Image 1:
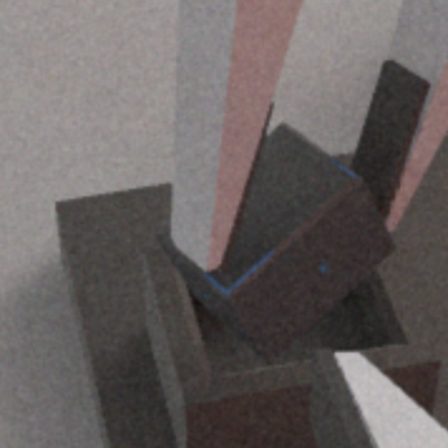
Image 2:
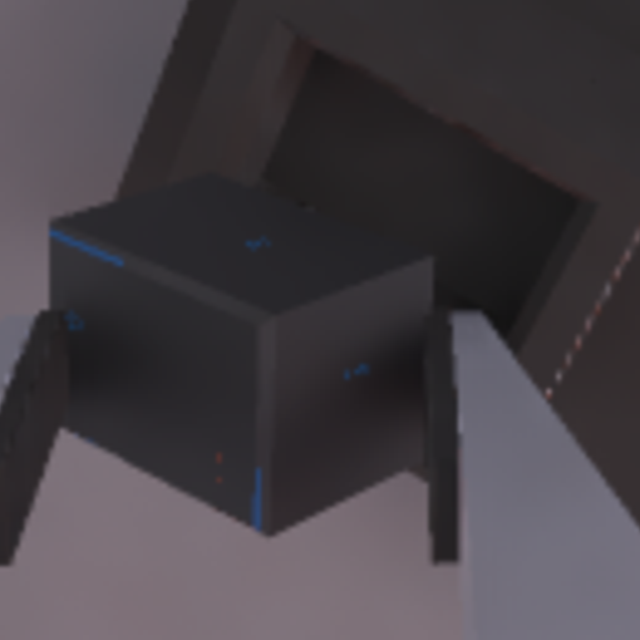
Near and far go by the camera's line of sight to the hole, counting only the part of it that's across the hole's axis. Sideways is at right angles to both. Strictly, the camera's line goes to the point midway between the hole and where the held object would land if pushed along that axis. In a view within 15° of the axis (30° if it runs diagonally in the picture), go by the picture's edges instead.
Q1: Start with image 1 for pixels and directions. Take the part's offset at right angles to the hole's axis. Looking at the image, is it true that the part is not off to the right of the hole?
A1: No
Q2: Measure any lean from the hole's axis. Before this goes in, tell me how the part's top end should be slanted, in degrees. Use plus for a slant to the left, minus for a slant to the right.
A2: -20°
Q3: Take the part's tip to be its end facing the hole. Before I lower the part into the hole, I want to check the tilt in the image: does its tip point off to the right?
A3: Yes
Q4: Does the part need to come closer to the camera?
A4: No.
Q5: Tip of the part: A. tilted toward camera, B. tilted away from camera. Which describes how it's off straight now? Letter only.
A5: B
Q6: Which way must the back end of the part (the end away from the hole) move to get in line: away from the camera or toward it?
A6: Away from the camera
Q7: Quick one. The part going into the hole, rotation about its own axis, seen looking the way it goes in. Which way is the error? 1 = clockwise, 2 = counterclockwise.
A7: 2
